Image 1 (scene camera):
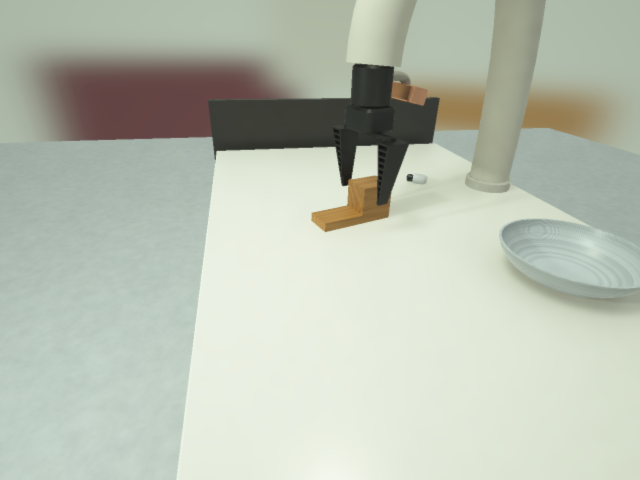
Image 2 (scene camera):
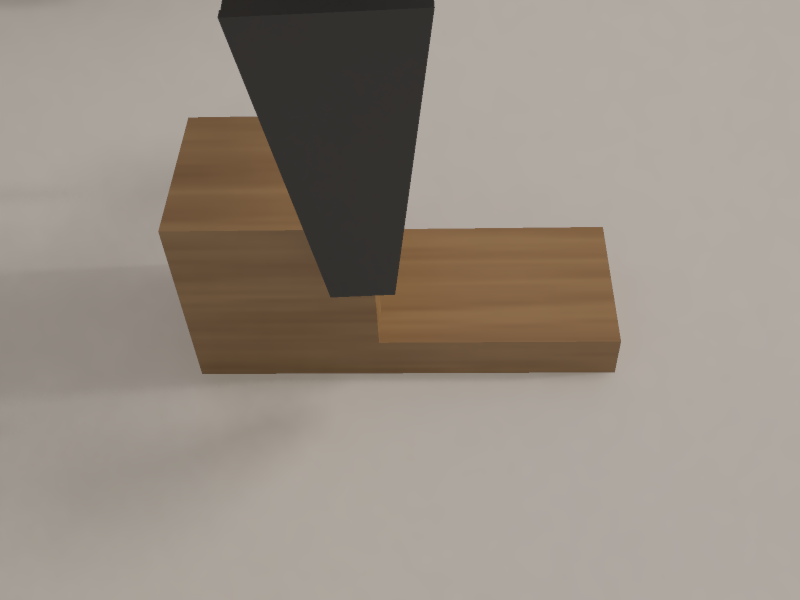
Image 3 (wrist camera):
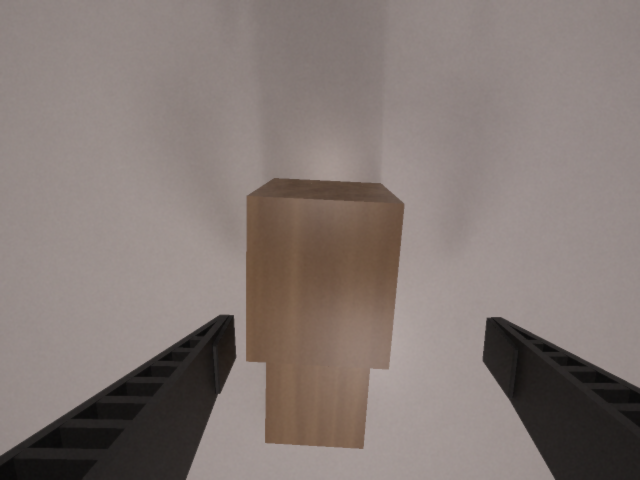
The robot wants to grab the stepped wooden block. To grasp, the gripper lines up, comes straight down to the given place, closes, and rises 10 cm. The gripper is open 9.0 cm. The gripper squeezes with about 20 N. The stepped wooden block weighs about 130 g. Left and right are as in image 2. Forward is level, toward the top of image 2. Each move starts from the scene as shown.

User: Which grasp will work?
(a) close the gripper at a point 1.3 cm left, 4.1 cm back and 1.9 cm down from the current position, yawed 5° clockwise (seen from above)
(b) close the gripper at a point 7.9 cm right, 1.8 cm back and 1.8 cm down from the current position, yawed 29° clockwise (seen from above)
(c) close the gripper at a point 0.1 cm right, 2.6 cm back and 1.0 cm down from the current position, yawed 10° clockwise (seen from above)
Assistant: (c)

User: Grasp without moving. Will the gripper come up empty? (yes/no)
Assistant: no

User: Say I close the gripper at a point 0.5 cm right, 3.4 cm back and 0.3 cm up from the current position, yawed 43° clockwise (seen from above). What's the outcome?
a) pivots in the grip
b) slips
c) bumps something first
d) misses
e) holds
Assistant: b
